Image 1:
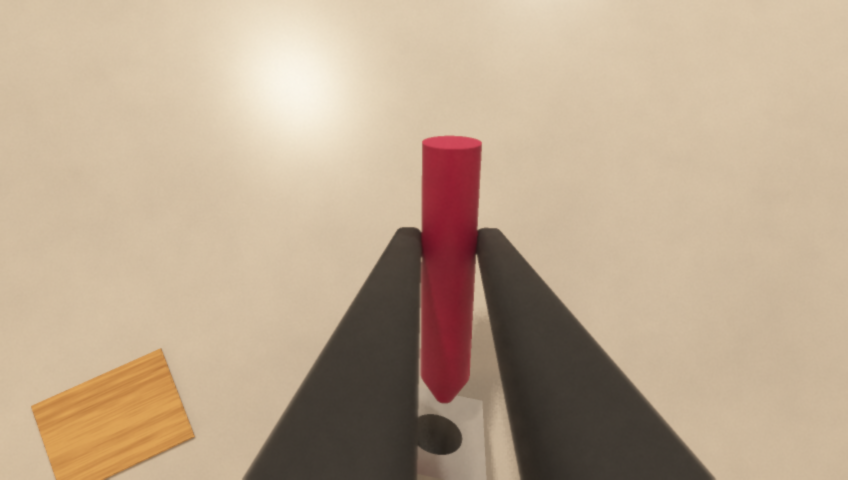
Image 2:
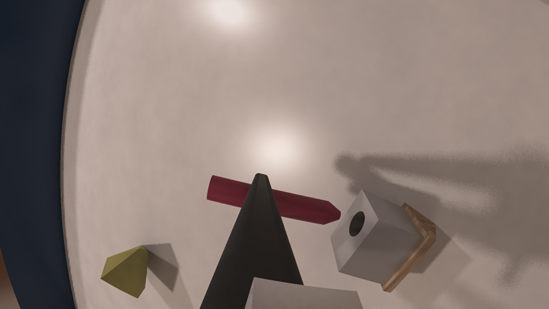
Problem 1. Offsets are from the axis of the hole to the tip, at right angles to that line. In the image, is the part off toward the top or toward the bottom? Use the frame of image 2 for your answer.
Top
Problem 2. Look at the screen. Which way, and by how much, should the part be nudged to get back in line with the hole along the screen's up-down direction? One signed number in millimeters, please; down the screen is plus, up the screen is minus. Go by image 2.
+0.8 mm
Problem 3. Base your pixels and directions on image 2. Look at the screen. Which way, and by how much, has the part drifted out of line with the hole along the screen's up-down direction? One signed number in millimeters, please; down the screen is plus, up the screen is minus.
-0.8 mm
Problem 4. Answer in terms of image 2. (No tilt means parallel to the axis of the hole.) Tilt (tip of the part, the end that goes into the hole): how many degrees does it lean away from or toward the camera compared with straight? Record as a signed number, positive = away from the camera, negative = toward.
-4°
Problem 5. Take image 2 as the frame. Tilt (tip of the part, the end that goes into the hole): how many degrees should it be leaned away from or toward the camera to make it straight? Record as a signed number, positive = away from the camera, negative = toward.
4°
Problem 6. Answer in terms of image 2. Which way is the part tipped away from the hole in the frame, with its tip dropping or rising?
rising
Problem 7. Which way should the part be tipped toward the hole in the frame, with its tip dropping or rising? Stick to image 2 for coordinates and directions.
dropping
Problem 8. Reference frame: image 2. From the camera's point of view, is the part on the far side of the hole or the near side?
The far side
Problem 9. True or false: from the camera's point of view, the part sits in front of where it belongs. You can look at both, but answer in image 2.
False
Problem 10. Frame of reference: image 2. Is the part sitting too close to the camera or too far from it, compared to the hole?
Too far
